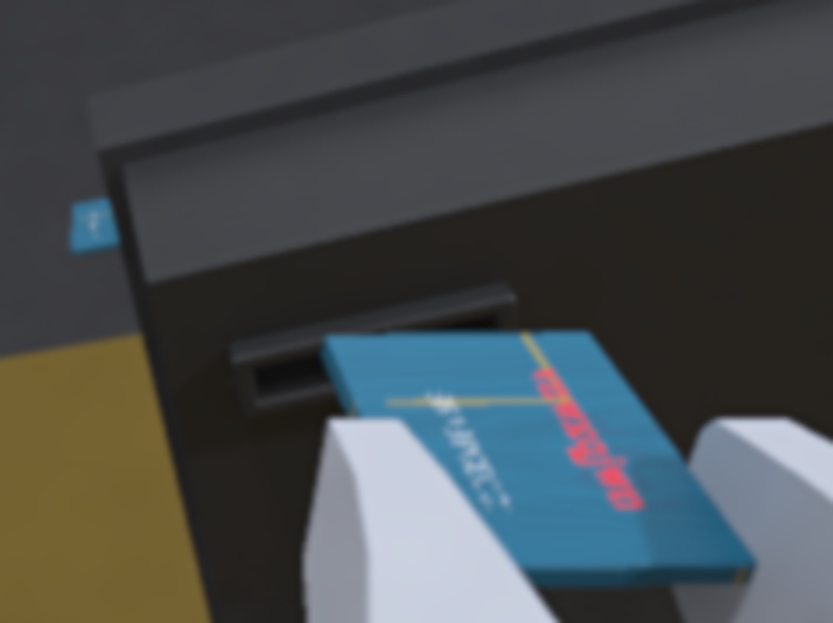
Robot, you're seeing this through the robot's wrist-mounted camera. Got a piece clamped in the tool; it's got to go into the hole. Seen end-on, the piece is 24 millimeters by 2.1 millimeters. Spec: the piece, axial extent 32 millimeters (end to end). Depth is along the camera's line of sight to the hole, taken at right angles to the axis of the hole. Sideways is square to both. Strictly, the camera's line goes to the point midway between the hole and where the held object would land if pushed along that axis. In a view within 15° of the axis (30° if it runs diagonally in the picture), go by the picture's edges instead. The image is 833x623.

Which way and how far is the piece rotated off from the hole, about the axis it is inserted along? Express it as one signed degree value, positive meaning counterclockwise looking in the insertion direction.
-15°
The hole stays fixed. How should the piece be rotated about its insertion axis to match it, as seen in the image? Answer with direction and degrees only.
counterclockwise 15 degrees
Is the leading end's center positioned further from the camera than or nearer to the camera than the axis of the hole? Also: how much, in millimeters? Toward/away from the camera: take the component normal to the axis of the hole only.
nearer, 12.6 mm
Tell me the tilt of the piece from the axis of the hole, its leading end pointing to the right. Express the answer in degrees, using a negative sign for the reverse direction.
-1
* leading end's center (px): [453, 342]
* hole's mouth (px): [375, 360]
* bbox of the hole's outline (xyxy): [253, 317, 498, 402]
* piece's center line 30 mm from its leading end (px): [580, 559]
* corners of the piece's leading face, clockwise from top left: [324, 334], [586, 331], [581, 351], [321, 354]
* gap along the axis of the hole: 19.6 mm
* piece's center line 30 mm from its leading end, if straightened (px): [571, 561]
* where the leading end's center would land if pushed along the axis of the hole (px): [399, 241]
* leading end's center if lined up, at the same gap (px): [423, 470]
